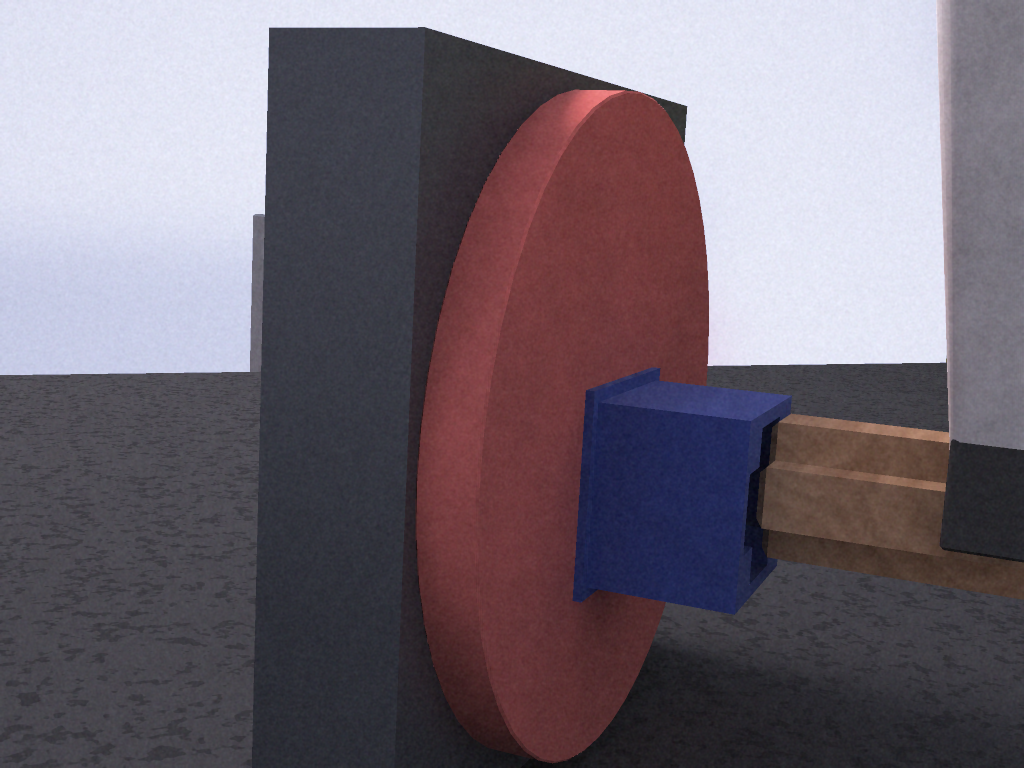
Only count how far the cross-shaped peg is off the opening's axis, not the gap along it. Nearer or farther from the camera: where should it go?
nearer
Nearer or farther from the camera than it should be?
farther
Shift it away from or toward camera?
Toward
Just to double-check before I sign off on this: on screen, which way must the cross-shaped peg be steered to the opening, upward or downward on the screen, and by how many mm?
Downward, 2.7 mm
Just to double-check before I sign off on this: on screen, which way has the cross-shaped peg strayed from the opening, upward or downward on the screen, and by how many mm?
Upward, 2.7 mm
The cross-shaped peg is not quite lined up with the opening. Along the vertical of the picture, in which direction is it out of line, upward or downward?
Upward
